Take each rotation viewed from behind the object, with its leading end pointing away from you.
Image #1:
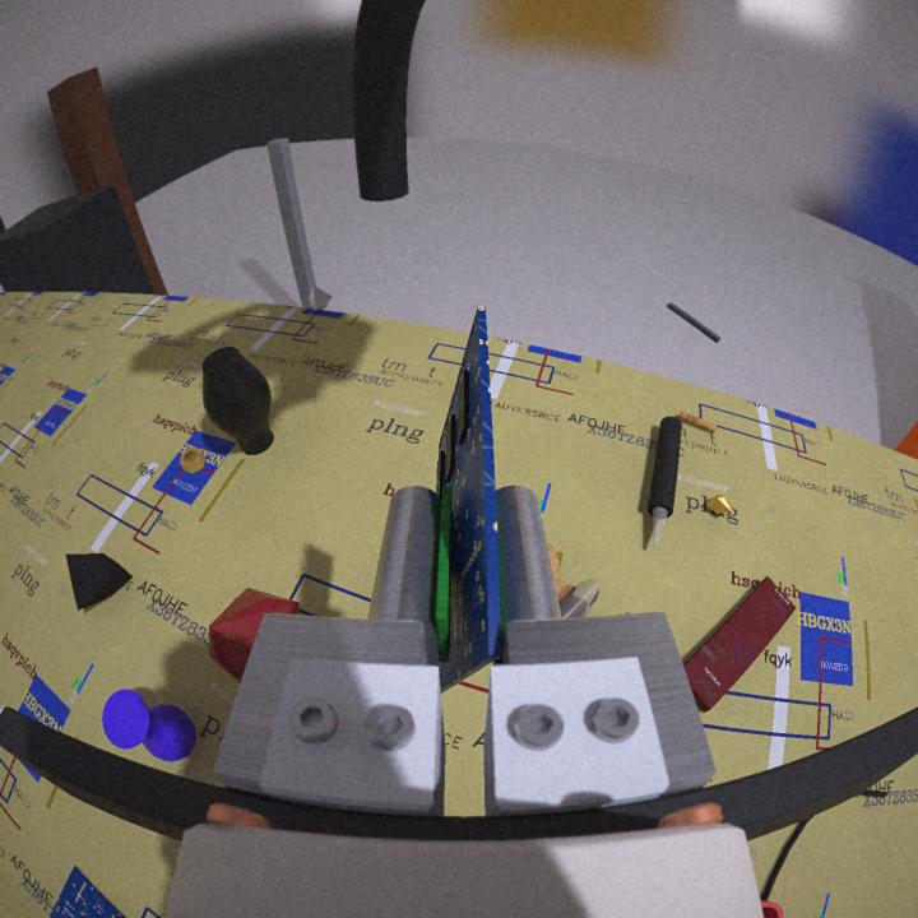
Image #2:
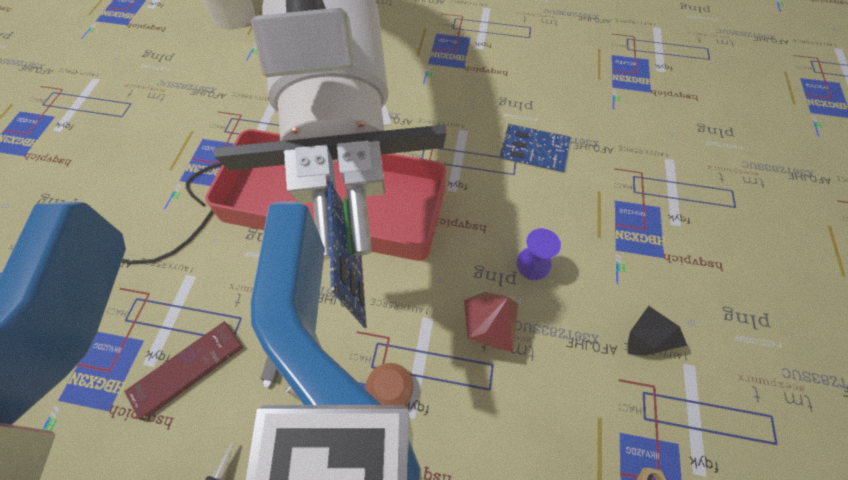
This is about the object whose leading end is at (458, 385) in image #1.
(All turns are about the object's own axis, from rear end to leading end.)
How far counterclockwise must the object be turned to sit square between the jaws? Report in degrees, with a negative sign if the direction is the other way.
12
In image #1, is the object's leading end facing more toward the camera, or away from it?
Away
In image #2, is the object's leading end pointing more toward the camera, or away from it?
Toward
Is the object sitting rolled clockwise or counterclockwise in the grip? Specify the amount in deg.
Clockwise, 12°
